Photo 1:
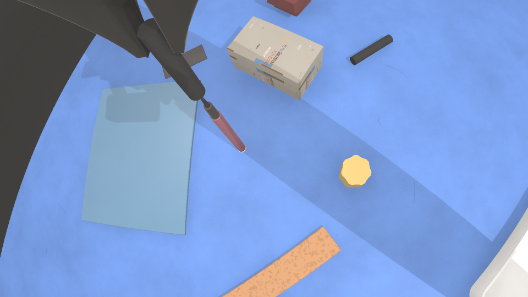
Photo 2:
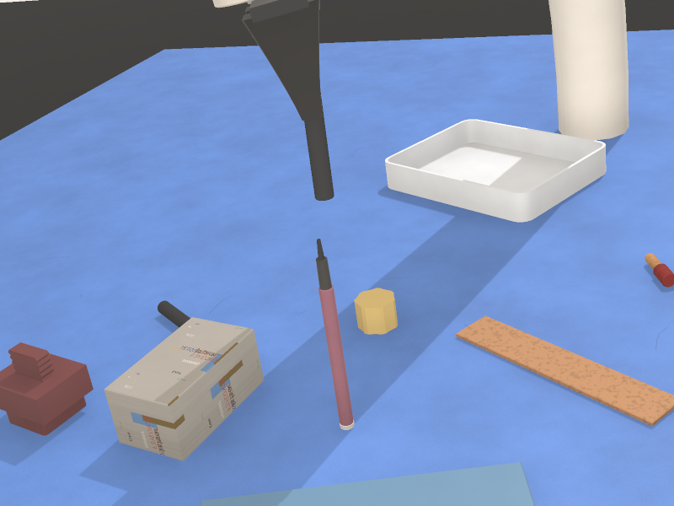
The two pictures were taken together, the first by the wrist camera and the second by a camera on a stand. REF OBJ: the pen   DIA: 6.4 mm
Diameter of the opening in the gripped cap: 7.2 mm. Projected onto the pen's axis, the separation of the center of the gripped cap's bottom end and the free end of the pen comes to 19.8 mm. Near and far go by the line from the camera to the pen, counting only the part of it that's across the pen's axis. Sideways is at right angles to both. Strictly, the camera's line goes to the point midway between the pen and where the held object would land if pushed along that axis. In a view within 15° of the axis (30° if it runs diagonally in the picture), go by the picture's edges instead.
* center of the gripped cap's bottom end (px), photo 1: (196, 92)
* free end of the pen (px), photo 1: (202, 98)
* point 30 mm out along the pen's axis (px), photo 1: (182, 74)
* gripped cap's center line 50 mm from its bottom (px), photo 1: (154, 37)
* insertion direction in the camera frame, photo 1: [0.14, 0.26, 0.96]
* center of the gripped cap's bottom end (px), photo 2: (324, 197)
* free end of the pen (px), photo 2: (318, 239)
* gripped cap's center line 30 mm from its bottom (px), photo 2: (316, 138)
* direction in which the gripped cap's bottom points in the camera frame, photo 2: [0.12, 0.90, 0.42]
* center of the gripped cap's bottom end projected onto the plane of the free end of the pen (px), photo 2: (330, 233)
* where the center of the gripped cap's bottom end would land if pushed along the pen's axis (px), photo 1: (208, 107)
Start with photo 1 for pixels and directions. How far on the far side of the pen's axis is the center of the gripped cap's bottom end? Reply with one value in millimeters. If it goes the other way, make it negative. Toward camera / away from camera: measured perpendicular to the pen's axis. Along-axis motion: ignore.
-7.6
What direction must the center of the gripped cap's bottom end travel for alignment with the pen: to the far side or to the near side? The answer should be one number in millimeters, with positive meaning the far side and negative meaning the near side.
7.6
